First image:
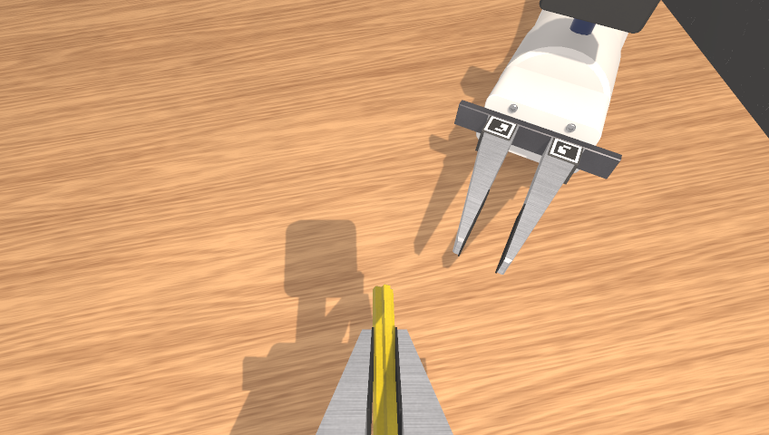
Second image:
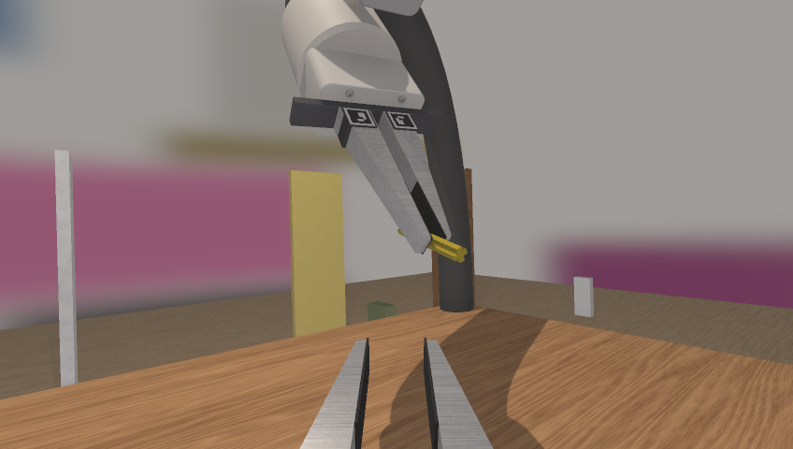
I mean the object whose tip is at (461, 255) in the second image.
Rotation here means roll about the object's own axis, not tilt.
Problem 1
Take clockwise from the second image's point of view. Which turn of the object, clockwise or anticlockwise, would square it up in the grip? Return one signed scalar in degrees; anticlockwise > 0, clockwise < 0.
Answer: -24.5
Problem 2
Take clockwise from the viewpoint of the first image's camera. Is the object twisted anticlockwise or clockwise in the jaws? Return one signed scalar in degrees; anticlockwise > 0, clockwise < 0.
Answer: -24.5
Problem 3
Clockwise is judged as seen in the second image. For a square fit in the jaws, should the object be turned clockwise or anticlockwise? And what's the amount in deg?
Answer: clockwise, 24.5°
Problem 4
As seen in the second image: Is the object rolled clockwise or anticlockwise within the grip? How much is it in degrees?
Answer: anticlockwise, 24.5°
